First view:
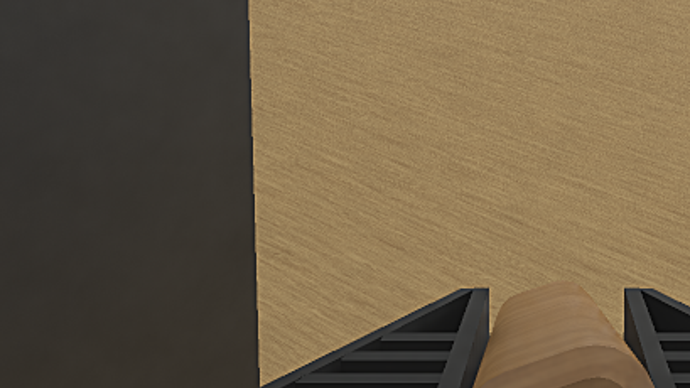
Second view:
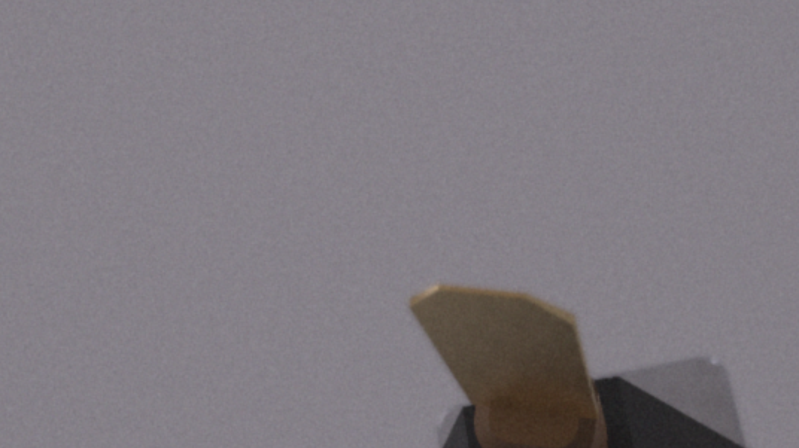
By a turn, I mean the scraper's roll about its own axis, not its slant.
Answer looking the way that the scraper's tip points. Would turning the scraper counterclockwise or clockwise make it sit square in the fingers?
Clockwise

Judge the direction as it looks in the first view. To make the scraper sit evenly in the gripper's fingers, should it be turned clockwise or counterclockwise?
Clockwise
